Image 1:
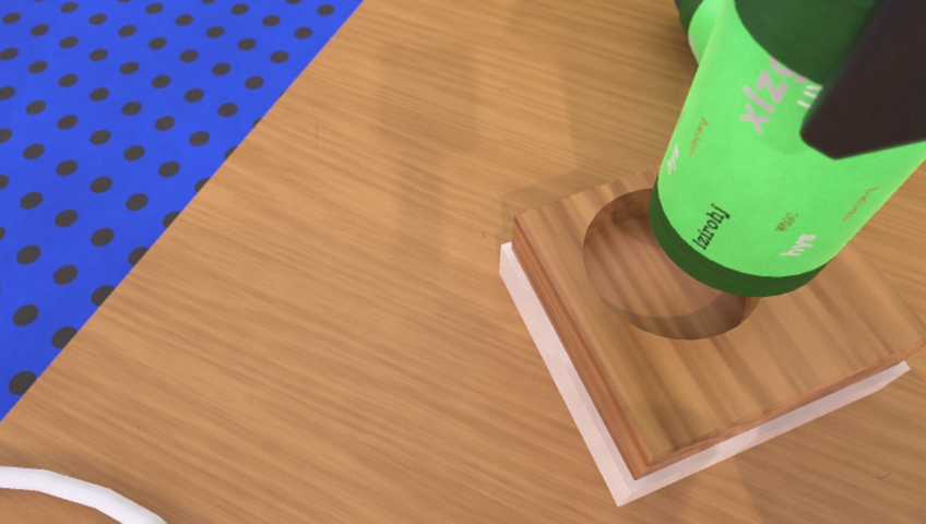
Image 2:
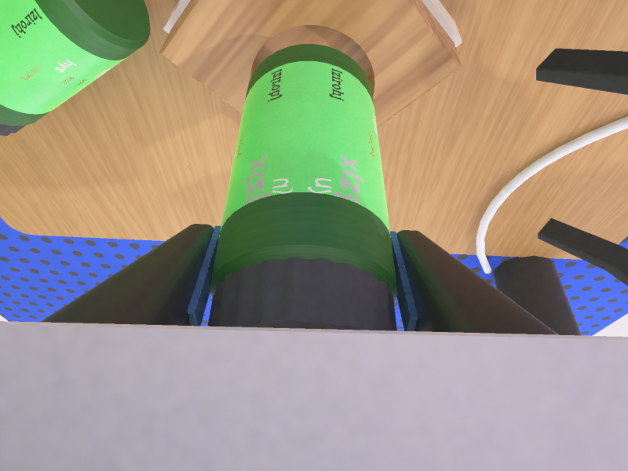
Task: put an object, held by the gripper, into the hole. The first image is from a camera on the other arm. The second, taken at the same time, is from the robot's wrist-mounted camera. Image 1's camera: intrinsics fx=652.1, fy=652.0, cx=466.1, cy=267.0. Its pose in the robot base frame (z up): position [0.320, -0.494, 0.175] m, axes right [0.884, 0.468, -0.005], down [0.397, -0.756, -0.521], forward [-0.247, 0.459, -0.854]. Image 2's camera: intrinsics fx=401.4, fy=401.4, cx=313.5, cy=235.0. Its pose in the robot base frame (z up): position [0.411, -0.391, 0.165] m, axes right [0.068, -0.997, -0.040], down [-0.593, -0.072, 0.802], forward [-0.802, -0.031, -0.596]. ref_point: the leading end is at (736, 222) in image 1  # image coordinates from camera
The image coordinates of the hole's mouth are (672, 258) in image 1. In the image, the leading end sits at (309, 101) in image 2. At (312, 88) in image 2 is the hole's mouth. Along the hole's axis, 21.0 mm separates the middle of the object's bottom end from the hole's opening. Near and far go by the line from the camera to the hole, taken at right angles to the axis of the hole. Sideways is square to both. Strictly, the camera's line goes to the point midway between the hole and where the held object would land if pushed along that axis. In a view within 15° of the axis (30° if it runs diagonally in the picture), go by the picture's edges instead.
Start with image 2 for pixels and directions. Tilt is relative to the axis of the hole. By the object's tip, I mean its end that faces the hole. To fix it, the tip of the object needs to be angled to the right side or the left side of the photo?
It needs to be angled to the right side.
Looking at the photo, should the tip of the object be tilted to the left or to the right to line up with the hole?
To the right.
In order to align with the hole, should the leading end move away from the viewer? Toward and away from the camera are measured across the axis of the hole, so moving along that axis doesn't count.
yes
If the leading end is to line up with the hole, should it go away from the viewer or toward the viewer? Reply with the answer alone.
away
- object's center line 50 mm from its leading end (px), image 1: (843, 47)
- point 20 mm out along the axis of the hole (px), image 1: (695, 212)
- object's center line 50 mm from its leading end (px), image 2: (306, 223)
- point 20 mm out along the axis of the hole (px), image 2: (309, 122)
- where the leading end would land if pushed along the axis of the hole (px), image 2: (312, 65)
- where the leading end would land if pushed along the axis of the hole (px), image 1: (707, 270)
